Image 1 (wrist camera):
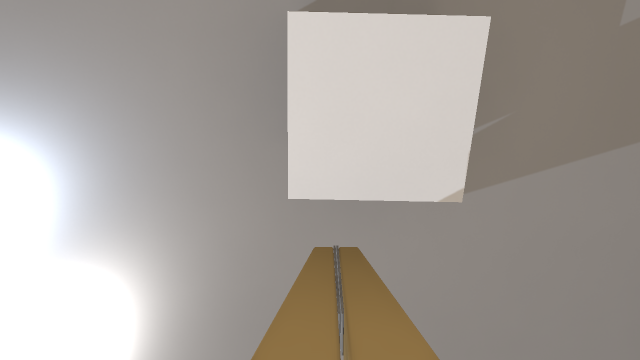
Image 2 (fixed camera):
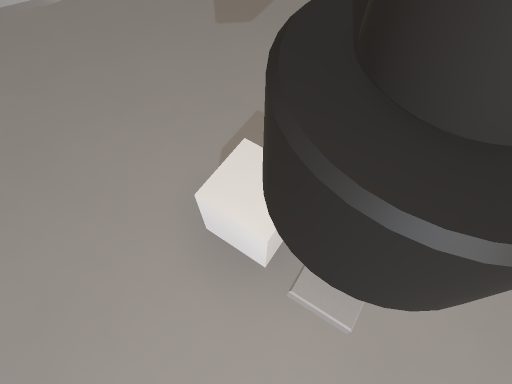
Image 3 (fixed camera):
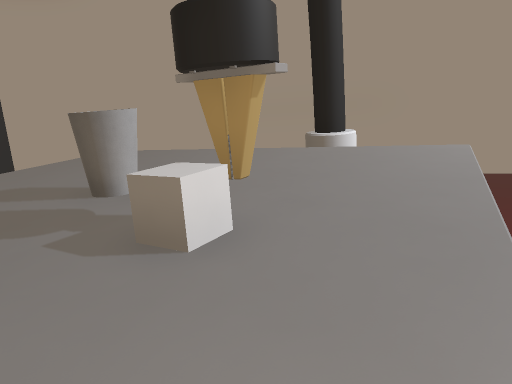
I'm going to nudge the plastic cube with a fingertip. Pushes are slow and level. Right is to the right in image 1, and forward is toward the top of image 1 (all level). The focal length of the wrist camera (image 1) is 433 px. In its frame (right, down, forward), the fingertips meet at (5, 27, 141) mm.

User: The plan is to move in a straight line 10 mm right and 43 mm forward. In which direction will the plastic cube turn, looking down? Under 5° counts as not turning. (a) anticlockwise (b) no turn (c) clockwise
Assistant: b
